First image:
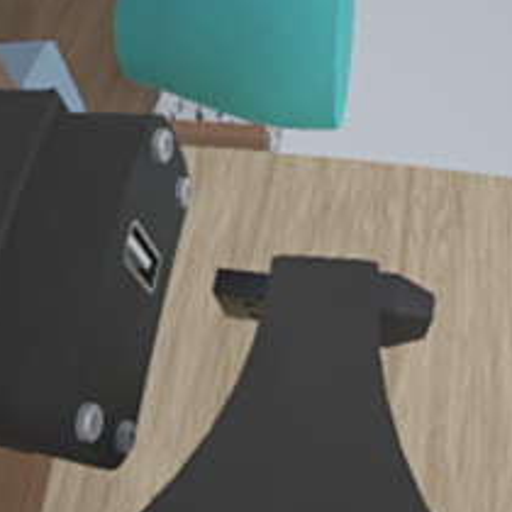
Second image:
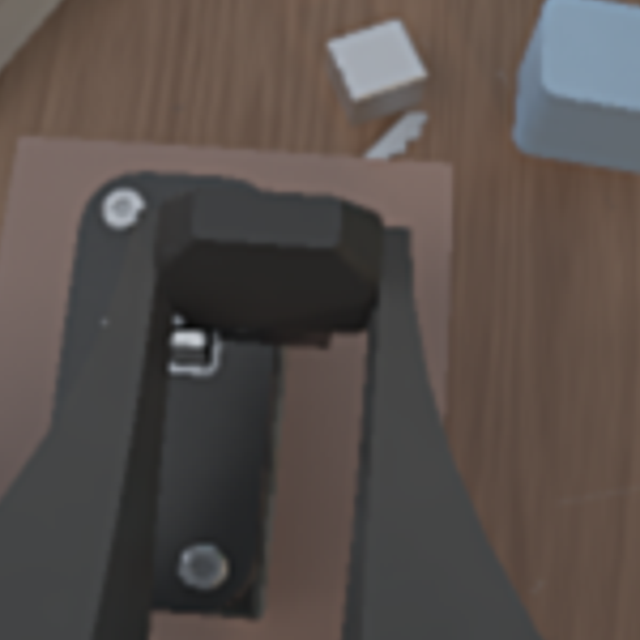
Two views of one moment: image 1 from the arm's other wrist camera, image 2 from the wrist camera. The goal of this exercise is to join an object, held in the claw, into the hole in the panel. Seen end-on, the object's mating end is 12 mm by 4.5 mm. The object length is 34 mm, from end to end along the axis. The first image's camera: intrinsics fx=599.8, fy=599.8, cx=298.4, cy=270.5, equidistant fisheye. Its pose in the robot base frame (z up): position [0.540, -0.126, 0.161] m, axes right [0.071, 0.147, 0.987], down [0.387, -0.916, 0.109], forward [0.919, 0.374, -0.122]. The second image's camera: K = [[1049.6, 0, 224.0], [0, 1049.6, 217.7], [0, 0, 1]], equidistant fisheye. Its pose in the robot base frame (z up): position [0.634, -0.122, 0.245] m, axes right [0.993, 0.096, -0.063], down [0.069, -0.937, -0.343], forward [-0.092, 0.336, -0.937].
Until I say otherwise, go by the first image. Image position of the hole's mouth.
[143, 258]

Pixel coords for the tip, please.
[221, 293]

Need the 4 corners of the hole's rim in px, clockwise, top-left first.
[134, 222], [159, 259], [151, 290], [124, 256]

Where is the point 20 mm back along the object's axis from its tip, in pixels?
[343, 307]

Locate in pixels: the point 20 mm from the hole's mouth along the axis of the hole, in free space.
[277, 273]

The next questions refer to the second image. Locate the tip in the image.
[275, 325]

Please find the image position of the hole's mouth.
[159, 342]

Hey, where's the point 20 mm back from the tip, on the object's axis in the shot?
[271, 270]

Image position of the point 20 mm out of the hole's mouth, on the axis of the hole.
[134, 295]

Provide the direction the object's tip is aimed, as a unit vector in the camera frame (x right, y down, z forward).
[0.07, 0.34, 0.94]

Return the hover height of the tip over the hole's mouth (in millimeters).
9.1 mm

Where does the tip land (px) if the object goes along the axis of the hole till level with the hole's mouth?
[276, 344]

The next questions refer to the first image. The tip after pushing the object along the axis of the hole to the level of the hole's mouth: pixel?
[168, 286]

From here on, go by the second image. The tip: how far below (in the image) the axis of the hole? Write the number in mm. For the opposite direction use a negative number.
+0.5

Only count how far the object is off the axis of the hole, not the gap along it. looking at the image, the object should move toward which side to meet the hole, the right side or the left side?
the left side

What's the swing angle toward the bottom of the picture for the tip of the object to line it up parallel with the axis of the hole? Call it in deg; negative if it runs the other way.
0
